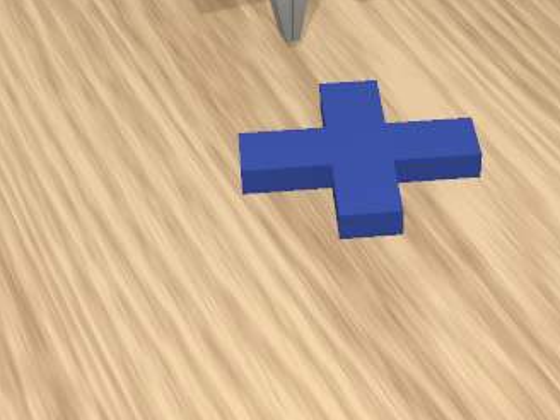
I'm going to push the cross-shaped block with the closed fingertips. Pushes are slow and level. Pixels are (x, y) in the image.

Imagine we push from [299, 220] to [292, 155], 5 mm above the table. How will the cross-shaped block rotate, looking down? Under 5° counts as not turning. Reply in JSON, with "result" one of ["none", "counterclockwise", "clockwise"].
{"result": "clockwise"}
